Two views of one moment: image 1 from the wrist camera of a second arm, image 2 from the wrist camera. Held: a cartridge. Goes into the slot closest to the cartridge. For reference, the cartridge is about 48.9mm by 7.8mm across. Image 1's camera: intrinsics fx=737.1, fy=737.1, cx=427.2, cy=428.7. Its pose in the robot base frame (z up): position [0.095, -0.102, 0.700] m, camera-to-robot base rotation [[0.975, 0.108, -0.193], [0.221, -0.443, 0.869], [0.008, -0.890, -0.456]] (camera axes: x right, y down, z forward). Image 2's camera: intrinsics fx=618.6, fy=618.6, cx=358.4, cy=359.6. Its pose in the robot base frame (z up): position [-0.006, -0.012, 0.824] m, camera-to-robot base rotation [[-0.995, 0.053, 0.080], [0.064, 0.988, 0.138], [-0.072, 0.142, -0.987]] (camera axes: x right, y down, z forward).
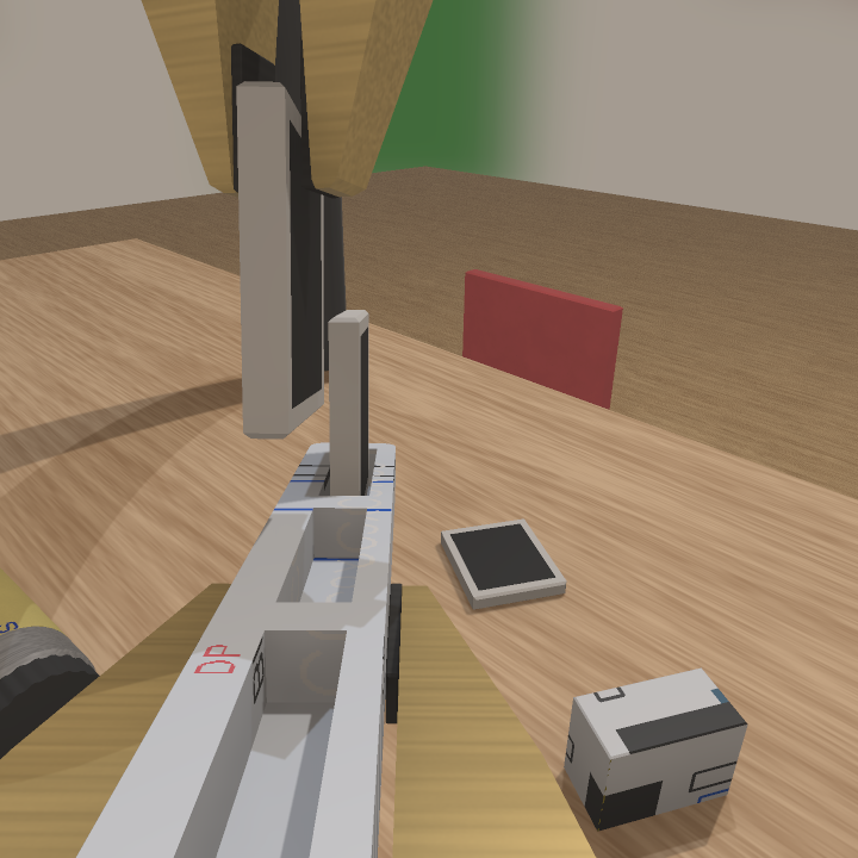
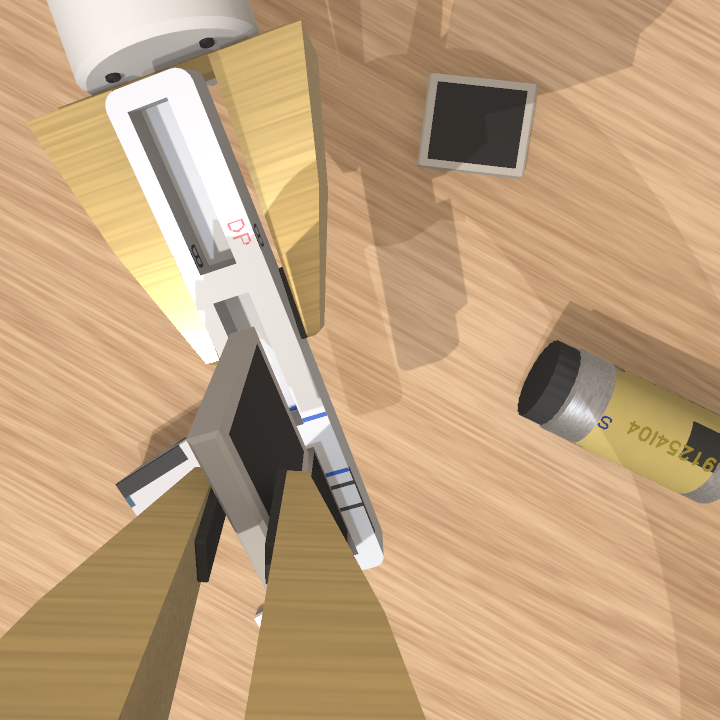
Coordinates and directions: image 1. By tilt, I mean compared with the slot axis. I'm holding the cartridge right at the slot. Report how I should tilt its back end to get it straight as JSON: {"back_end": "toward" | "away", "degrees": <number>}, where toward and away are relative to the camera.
{"back_end": "toward", "degrees": 3}

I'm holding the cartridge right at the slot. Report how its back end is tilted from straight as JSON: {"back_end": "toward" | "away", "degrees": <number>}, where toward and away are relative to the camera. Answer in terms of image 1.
{"back_end": "away", "degrees": 3}

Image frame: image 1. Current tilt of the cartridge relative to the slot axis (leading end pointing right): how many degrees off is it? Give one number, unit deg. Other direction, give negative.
-1

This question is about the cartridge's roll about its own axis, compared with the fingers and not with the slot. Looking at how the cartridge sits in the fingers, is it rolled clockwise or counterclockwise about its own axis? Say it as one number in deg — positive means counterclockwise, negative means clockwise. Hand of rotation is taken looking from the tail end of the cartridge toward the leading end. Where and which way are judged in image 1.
21

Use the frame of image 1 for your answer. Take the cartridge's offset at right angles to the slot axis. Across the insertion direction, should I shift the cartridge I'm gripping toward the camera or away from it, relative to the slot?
I should shift it toward the camera.

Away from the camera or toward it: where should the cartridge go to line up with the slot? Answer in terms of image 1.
Toward it

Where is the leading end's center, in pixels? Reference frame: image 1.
(290, 421)

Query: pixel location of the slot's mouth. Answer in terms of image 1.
(329, 547)

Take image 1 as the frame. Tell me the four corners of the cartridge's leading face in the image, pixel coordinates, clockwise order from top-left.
(251, 438), (295, 408), (318, 408), (283, 439)

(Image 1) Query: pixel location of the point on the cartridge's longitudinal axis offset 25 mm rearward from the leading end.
(288, 298)

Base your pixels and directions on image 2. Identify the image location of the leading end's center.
(271, 395)

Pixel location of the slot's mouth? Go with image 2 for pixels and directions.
(260, 366)

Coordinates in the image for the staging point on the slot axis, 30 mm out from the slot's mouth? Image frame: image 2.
(246, 404)

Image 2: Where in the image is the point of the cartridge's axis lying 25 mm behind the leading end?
(261, 439)

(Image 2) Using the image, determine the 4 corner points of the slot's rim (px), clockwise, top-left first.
(213, 303), (248, 292), (304, 423), (271, 433)

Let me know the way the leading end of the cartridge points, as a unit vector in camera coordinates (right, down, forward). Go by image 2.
[-0.02, -0.45, 0.89]

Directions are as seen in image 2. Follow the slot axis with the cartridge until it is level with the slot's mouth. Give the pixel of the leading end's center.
(281, 361)

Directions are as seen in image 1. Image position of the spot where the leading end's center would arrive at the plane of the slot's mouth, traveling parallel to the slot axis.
(292, 545)

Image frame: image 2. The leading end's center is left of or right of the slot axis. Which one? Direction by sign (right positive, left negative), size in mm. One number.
6.6

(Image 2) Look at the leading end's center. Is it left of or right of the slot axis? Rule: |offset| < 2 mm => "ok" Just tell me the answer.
right

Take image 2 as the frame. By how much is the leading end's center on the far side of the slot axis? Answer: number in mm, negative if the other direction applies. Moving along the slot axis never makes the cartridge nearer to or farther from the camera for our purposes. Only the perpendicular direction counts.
-4.3
